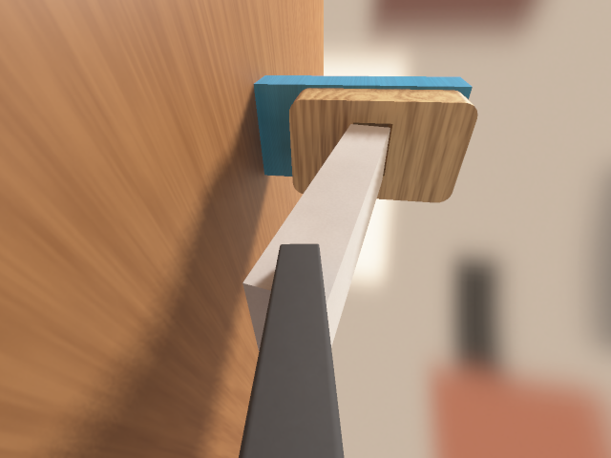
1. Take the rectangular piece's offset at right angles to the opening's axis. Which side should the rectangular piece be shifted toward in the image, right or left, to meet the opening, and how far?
Right, 1.5 mm

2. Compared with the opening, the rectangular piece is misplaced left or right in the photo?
Left

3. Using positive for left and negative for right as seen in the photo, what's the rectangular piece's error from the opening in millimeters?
+1.5 mm

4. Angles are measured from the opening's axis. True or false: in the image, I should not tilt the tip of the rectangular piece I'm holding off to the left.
False

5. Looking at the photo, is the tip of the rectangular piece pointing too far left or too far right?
It's pointing too far right.

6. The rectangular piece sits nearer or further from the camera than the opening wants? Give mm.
Nearer, 1.9 mm.
